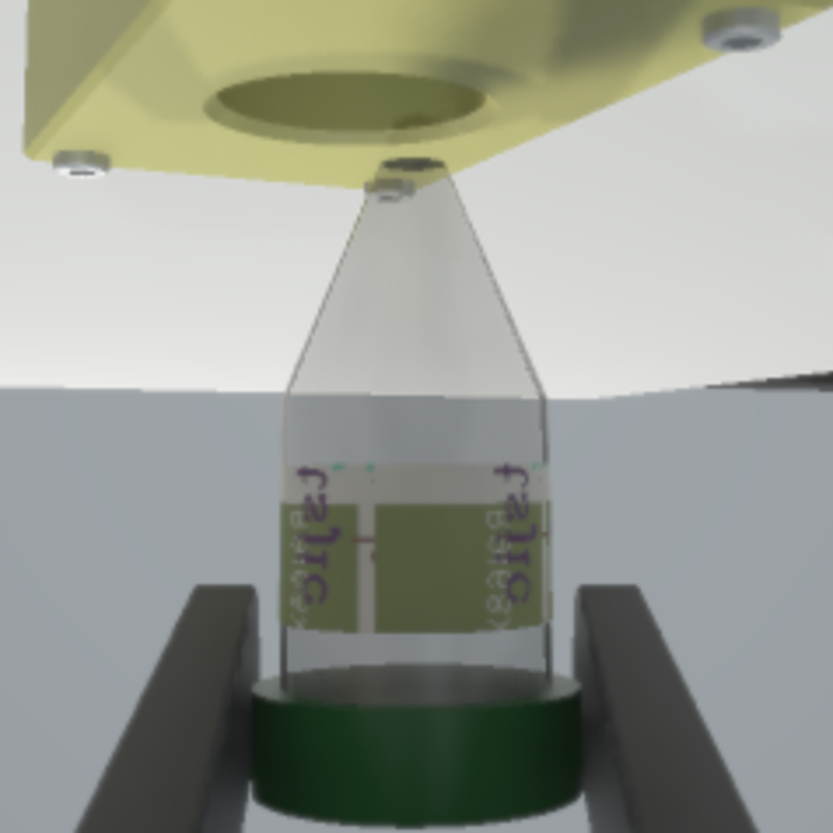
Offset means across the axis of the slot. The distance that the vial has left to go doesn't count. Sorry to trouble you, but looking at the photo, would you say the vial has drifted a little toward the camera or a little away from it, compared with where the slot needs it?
toward

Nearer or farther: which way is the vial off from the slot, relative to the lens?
Nearer

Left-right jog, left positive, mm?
5.8 mm

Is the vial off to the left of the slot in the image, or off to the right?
It's off to the right.
